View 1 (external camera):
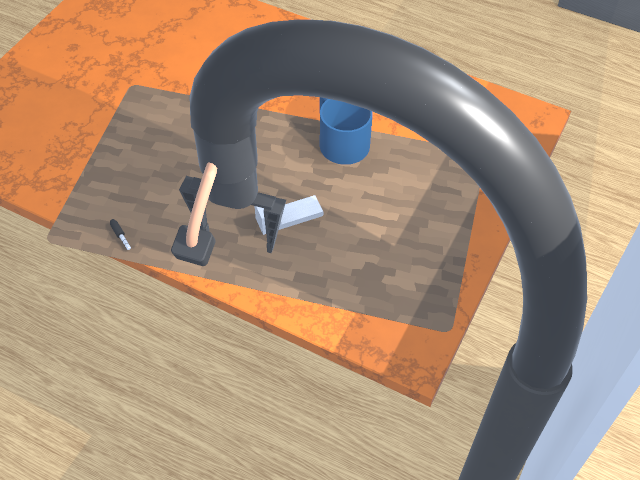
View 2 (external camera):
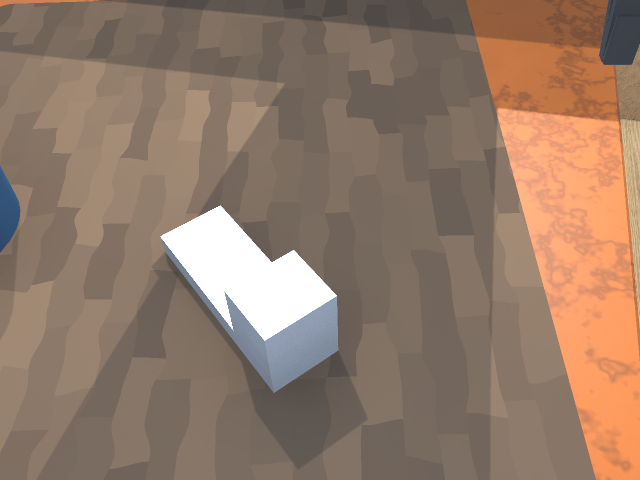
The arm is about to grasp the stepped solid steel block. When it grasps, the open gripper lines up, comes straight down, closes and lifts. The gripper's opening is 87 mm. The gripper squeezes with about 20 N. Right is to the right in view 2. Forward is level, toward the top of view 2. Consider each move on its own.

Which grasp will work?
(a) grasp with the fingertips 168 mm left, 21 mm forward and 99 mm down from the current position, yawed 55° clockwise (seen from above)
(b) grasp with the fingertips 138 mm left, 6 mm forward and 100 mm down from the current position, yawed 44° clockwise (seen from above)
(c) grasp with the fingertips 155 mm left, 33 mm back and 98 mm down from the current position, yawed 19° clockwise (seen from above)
(b)

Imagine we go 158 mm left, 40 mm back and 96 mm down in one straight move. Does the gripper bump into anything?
Yes

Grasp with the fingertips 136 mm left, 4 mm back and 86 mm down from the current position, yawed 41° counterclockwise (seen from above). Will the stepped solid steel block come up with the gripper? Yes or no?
Yes

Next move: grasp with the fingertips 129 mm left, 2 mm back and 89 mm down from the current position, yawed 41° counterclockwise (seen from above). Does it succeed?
Yes

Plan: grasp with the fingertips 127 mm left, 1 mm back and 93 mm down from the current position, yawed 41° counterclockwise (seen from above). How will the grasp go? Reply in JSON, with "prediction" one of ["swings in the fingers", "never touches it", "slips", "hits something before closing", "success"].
{"prediction": "success"}

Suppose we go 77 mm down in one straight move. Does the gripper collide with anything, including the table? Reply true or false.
false

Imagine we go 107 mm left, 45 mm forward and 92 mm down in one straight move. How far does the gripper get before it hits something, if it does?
About 136 mm
